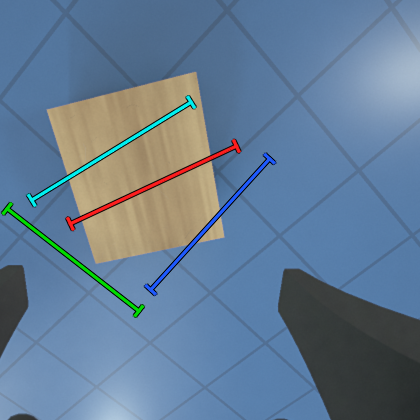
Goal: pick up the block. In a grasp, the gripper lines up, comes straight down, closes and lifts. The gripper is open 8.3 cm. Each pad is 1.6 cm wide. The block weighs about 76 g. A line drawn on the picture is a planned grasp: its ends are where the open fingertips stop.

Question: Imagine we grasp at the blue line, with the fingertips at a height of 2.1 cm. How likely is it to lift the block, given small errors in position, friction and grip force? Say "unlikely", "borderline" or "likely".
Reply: unlikely
